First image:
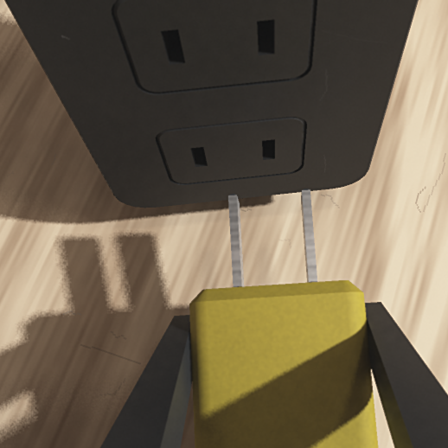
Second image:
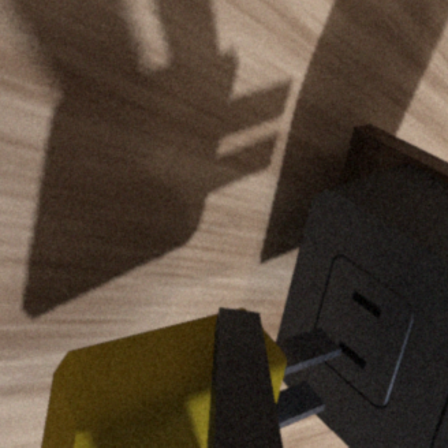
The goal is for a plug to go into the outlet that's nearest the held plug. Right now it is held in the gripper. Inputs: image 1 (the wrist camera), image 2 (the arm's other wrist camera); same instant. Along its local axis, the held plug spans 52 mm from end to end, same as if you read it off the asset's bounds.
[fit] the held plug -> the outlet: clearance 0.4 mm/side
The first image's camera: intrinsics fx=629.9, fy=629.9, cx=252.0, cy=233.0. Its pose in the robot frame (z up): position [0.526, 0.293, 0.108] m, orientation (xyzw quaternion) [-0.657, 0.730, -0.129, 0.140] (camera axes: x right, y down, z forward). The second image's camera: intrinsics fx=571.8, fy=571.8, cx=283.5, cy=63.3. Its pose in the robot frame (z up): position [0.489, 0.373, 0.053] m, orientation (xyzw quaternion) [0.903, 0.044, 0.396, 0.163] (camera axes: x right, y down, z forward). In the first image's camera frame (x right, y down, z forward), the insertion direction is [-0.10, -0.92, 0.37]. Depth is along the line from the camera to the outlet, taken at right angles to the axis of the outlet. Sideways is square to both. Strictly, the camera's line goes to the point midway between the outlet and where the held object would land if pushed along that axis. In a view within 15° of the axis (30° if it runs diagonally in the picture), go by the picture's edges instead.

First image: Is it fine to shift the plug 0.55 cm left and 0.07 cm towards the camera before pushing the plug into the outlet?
Not yet. Tilt the plug's tail end 3 degrees right and 10 degrees towards the camera, pivoting on its tip. Then make that move, and push it straight in.
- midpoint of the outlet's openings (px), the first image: [234, 153]
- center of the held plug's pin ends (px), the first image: [269, 195]
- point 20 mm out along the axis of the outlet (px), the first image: [244, 256]
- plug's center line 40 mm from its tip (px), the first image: [285, 429]
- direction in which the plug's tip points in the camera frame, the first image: [-0.06, -0.98, 0.20]
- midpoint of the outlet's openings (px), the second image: [358, 329]
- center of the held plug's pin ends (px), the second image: [323, 368]
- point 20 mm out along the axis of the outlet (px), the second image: [293, 373]
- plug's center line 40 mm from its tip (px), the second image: [130, 438]
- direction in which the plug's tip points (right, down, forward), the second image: [0.79, 0.05, 0.61]
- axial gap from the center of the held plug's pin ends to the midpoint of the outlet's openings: 0.88 cm
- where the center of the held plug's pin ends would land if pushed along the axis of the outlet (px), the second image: [350, 349]
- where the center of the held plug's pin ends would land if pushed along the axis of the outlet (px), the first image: [264, 152]
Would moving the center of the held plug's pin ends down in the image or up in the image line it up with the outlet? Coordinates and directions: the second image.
up
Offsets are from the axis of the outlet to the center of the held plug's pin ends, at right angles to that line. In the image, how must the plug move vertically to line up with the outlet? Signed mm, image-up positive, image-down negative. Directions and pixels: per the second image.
+2.2 mm
